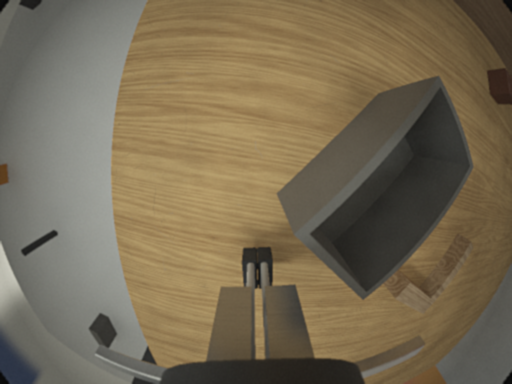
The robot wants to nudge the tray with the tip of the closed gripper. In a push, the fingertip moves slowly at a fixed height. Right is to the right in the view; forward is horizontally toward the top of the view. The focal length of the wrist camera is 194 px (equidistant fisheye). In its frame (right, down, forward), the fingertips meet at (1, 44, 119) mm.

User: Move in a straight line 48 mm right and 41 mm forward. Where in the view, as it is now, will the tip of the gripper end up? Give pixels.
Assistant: (337, 199)

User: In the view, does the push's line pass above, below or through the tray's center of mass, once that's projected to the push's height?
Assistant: Through it

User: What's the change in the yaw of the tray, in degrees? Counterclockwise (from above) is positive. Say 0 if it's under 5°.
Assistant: 0
